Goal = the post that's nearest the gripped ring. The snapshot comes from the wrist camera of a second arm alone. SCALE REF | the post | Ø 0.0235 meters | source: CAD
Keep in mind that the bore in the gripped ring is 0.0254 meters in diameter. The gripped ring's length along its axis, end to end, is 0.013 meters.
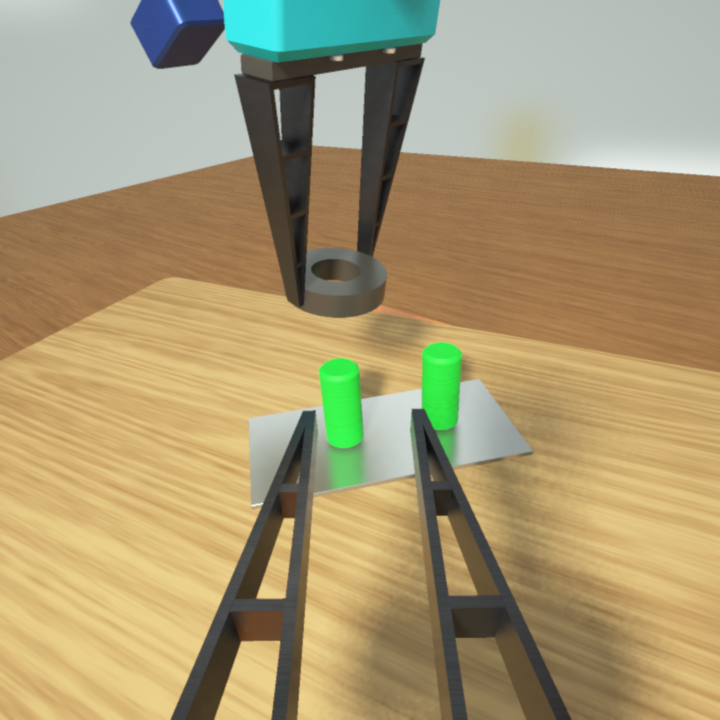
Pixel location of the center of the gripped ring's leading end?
(334, 291)
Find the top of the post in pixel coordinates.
(338, 366)
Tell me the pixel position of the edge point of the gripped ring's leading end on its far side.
(333, 268)
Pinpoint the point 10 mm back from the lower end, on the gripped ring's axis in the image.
(335, 274)
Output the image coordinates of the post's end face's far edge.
(337, 358)
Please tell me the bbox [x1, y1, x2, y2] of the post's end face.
[321, 358, 355, 376]
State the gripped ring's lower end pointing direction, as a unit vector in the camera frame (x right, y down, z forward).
[-0.07, 0.80, 0.60]
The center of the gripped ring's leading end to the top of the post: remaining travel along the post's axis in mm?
47.2 mm
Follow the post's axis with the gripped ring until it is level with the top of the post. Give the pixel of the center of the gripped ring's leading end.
(341, 367)
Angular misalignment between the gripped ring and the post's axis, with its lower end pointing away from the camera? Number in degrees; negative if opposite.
+5.5
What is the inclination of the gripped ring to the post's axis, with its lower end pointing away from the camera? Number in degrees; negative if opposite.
+5.5
